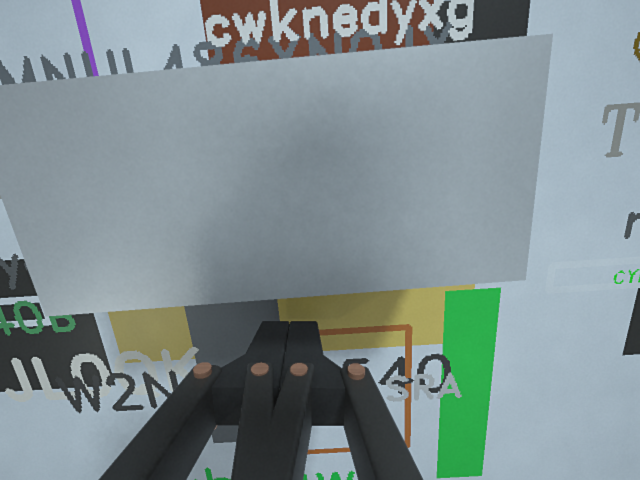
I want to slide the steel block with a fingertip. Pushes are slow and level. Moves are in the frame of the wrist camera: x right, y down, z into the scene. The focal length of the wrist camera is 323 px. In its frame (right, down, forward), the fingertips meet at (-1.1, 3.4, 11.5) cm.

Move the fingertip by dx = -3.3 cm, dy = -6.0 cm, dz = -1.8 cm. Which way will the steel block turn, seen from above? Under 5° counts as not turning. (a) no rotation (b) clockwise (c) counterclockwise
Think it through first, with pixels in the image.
The push goes from (289, 336) to (173, 152).
In the image, it goes mostly up.
The center of mass is at (282, 178). Projected to the push's height, it's at (287, 173).
The push's line passes left of the center of mass.
Pushing up, left of the center of mass, turns it clockwise.
Answer: b

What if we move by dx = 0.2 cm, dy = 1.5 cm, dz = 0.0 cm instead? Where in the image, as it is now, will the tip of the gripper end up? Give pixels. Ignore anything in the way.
(295, 379)

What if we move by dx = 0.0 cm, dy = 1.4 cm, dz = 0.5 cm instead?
(291, 370)
